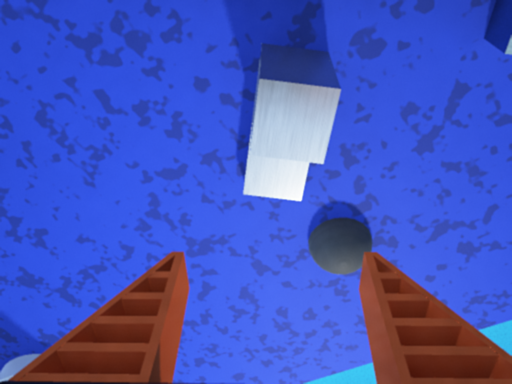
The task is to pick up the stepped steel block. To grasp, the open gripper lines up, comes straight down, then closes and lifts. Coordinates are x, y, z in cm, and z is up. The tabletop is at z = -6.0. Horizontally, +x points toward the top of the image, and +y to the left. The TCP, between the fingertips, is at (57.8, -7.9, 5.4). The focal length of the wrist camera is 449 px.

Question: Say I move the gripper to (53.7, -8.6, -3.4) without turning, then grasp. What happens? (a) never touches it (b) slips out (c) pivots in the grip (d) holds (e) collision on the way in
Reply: a
